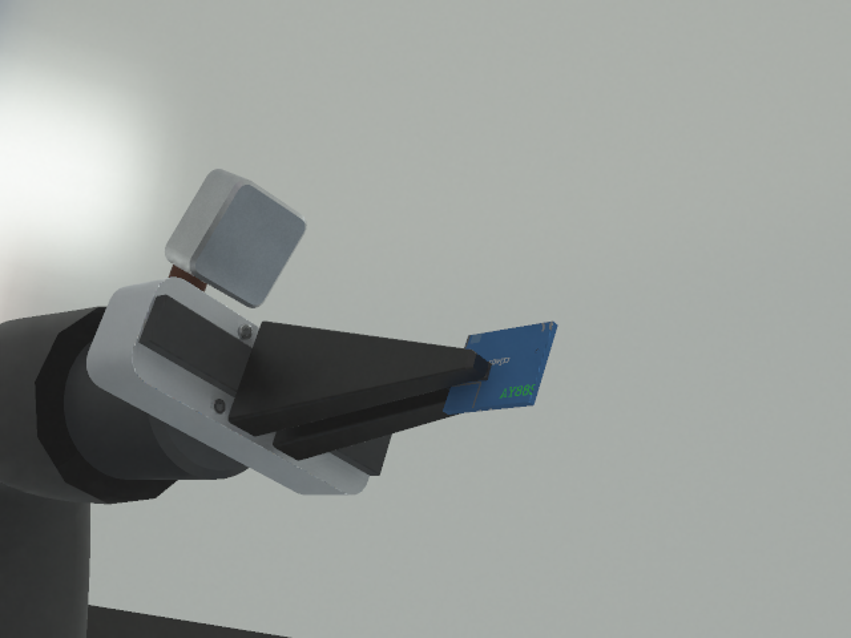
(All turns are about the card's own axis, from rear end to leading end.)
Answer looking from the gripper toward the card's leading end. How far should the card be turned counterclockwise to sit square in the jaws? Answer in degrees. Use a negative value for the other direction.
-4
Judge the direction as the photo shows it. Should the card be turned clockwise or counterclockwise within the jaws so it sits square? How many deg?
Counterclockwise, 4°
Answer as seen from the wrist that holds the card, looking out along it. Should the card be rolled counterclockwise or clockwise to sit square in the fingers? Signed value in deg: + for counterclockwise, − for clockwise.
-4
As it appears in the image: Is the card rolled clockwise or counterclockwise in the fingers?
Clockwise
